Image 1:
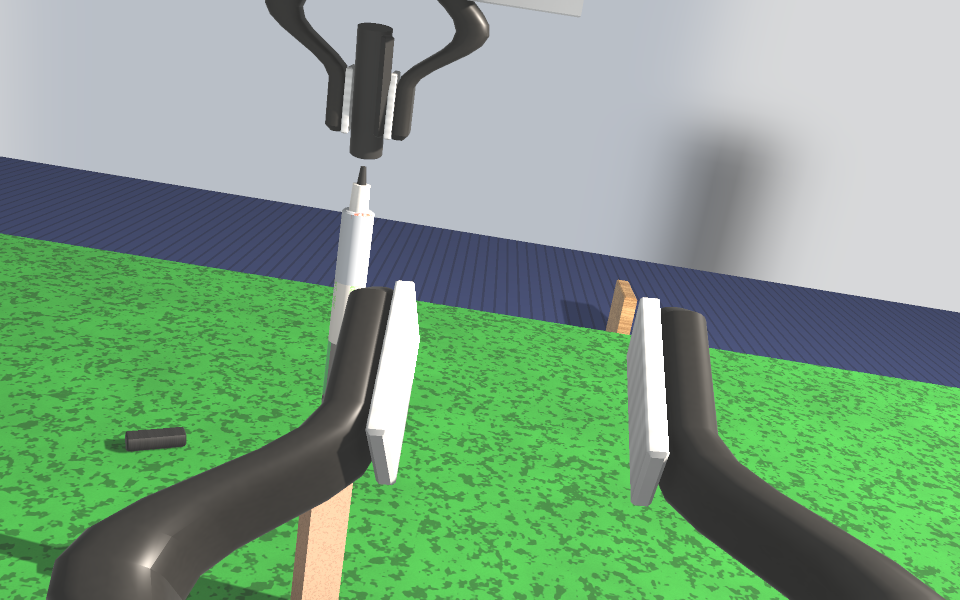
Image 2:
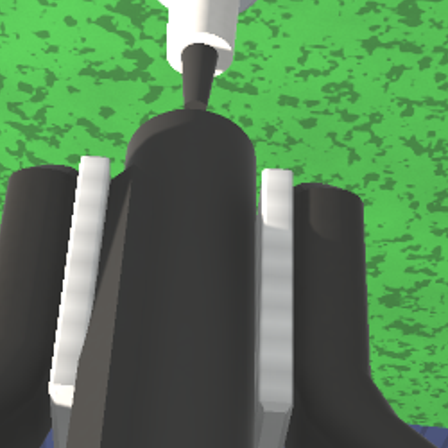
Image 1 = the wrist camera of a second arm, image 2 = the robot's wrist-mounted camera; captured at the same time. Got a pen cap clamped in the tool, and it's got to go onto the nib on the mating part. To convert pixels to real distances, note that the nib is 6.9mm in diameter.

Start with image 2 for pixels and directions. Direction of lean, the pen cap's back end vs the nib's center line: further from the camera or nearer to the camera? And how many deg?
Nearer, 12°
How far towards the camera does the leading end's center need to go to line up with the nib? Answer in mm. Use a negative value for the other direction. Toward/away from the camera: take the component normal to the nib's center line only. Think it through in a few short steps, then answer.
Image 2: leading end at (190, 157), nib at (195, 108)
Image 1: leading end at (365, 153), nib at (363, 166)
Let g be the gap along the axis, d the offset away from image 2's camera, and s the offset to the right in image 2
s ≈ 0.0 mm
In image 2 it looks 4.4 mm out along the axis: 0.77 g + 0.64 d = 4.4
In image 1 it looks 4.5 mm out along the axis: 0.98 g + 0.17 d + 0.02 s = 4.5
Solving: g = 4.3 mm, d = 1.7 mm
So: 1.7
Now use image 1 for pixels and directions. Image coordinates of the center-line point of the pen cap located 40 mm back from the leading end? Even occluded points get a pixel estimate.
(374, 39)
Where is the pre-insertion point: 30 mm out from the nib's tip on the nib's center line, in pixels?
(373, 79)
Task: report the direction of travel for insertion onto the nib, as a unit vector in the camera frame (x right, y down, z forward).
[-0.16, 0.94, 0.31]
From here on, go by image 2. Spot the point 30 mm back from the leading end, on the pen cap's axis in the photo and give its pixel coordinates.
(172, 428)
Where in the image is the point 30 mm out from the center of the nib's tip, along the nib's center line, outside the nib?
(170, 410)
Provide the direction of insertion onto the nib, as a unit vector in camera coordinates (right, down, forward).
[0.10, -0.80, 0.59]
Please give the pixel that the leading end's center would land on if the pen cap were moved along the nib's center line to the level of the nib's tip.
(194, 120)
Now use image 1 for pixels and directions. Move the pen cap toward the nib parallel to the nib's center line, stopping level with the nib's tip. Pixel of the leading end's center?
(364, 165)
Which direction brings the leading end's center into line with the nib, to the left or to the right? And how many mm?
Left, 0.3 mm
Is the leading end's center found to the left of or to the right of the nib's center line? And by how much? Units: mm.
Right, 0.3 mm
